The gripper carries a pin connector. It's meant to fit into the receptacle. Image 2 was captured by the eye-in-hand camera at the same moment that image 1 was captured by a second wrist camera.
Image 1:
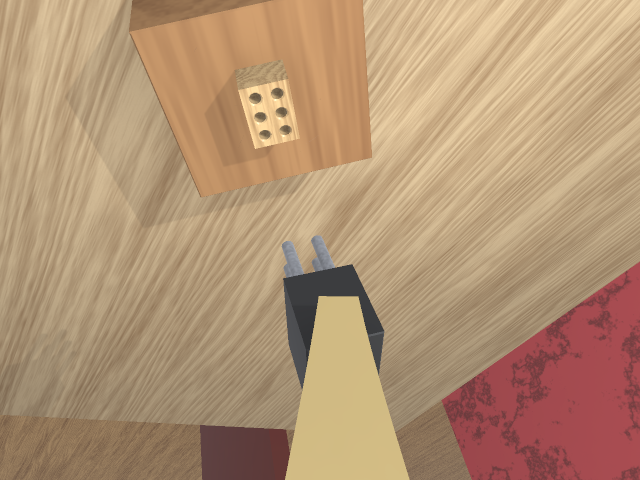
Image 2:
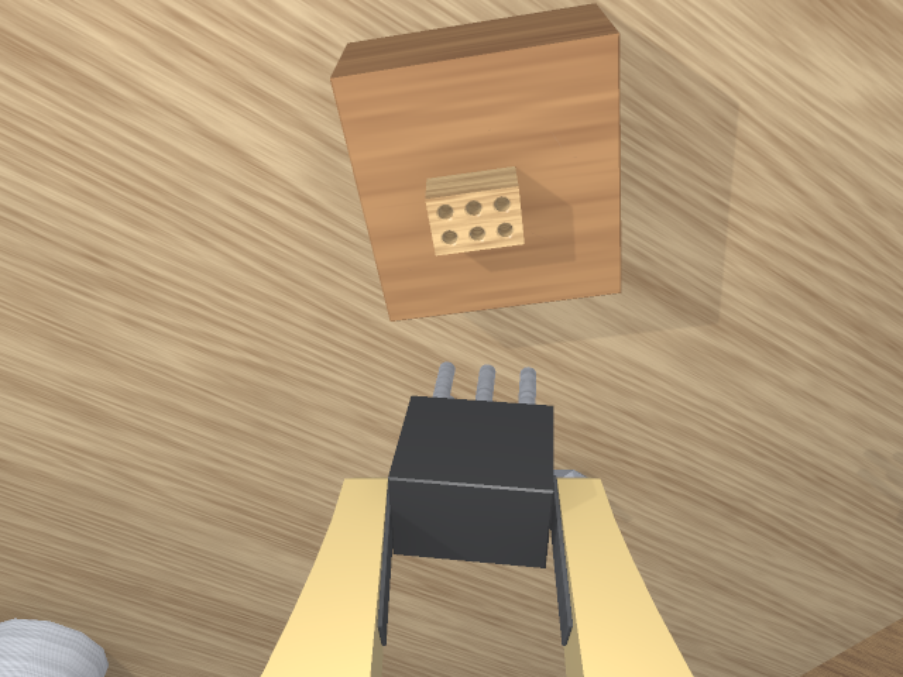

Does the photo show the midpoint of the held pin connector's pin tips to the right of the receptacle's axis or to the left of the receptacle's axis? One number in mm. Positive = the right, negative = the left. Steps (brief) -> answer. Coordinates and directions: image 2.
Tip at (487, 387), receptacle at (475, 222)
Gap along the axis ≈ 72.0 mm
Pushed straight in, it lands at (477, 224)
Its miss has a component of 1.8 px to the right
Scale that way ≈ 3.54 px/mm
Offset = 1.8 / 3.54 = 0.5 mm
Final answer: +0.5

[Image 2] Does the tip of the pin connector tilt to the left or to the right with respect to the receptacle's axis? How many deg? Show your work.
Tip at (487, 387)
30 mm back along its center line: (473, 492)
If it were straight, that would be at (493, 503)
The difference has a component of 19.5 px to the left
At about 6.04 px/mm, that's 19.5 / 6.04 = 3.2 mm
Its tail end leans asin(3.2 / 30) = 6° that way, so its tip points to the right
Final answer: right, 6°

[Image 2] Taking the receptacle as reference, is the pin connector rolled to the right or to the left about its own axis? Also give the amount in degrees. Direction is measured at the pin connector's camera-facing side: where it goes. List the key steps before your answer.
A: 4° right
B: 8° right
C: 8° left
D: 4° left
Across its tip, its midline runs from (442, 384) to (532, 390)
Matched to the receptacle, that would run from (442, 389) to (532, 385)
So it's rolled about 8° to the right
Final answer: B

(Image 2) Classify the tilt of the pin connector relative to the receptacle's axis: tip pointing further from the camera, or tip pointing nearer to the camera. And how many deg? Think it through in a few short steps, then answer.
If it were straight, the pin connector would be seen about 40° from end-on
It's seen about 35° from end-on
Its tail end leans 40 - 35 = 5° nearer to the camera, so its tip points further from the camera
Final answer: further, 5°
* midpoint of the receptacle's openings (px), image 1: (270, 115)
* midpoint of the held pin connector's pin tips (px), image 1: (303, 264)
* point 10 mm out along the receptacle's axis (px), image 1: (274, 131)
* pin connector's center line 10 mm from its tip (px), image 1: (312, 289)
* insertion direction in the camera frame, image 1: [-0.20, -0.74, 0.65]
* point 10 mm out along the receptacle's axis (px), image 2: (476, 238)
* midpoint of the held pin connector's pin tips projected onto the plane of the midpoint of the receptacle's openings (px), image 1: (268, 117)

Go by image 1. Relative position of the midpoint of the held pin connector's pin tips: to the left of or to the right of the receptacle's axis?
left

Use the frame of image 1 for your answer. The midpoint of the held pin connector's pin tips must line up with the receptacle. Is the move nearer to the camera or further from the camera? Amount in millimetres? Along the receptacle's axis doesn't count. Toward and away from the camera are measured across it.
nearer, 0.4 mm
